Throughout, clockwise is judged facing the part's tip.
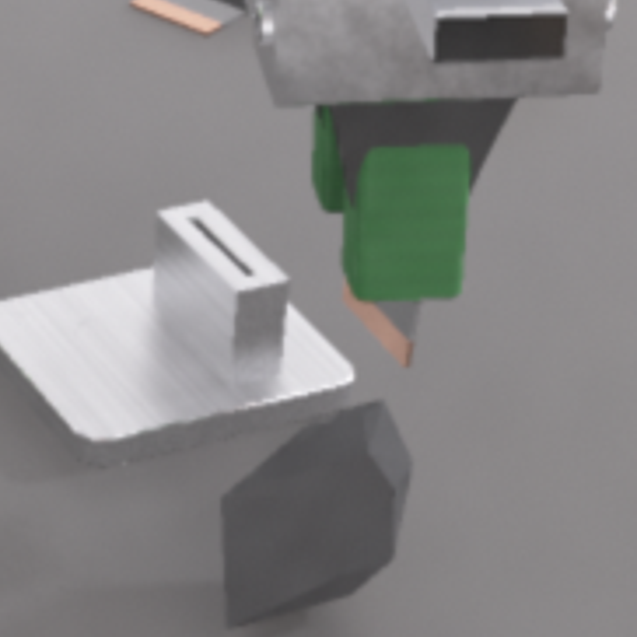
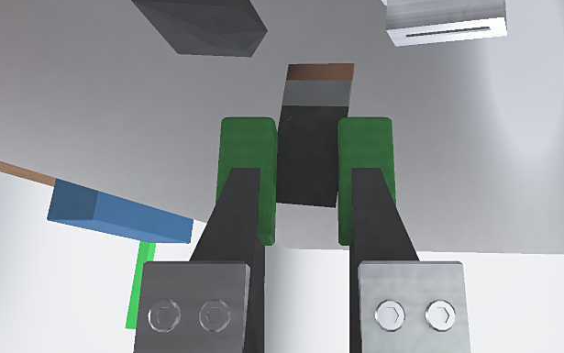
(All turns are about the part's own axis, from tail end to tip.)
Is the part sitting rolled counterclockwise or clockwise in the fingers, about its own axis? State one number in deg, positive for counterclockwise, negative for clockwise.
-21.4
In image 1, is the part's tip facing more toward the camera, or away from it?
away
